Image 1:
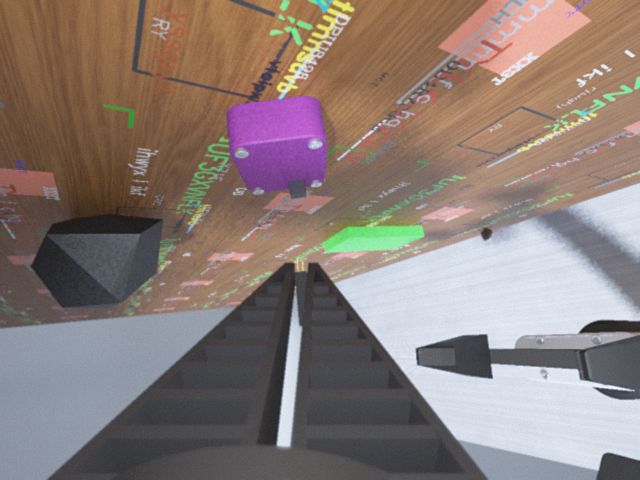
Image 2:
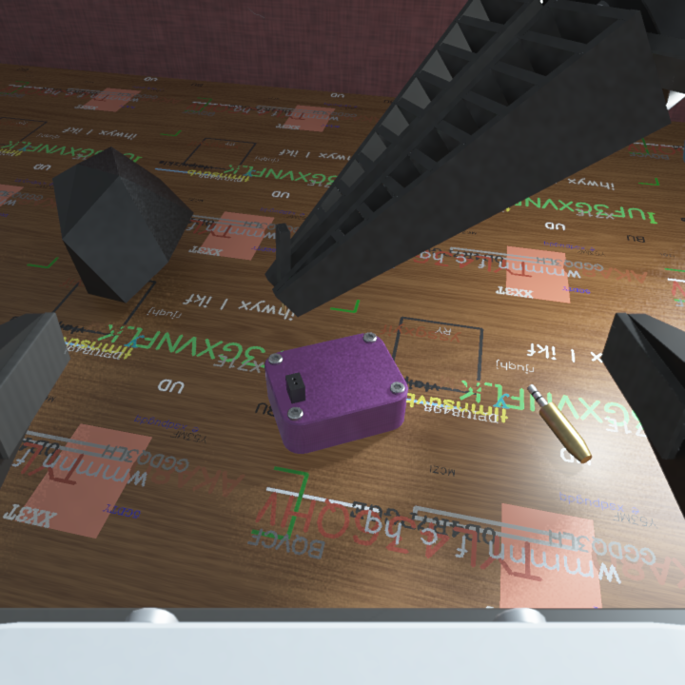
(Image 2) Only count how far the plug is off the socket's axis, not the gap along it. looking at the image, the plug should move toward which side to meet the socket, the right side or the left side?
the right side

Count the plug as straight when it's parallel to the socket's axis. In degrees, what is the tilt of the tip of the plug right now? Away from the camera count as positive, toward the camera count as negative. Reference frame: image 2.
-3°

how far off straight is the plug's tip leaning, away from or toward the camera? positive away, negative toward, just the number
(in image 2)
-3°

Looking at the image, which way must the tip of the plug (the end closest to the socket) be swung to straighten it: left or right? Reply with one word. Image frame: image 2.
right

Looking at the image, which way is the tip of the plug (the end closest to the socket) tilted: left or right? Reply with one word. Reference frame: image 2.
left

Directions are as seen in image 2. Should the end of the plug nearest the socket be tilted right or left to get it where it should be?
right

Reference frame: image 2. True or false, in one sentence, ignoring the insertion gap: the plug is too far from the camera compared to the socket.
True, it is too far from the camera.

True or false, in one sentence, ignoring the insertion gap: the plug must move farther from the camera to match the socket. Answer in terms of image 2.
False, it must not move farther from the camera.
